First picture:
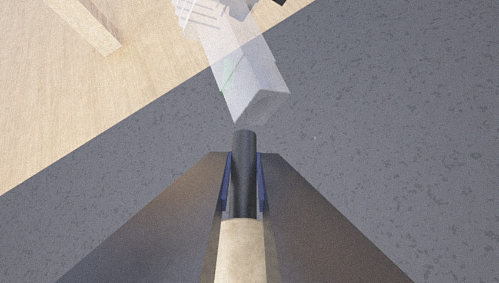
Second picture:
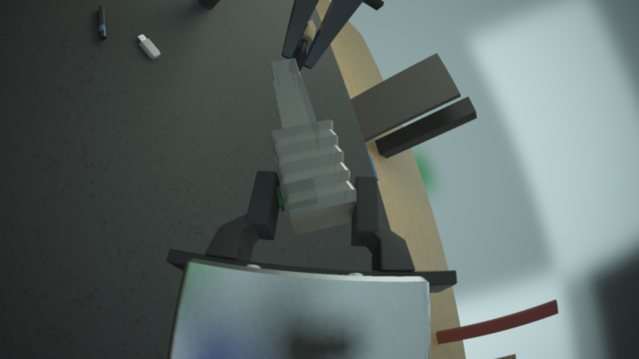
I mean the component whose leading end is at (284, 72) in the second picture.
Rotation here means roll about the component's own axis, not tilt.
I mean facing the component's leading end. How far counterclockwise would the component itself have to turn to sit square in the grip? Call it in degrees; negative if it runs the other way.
-2
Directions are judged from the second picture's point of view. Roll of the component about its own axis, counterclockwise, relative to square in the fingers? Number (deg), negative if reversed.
-2
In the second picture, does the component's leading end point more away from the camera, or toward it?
Away
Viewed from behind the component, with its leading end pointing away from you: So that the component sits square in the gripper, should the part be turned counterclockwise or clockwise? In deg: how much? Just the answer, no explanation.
Counterclockwise, 2 degrees
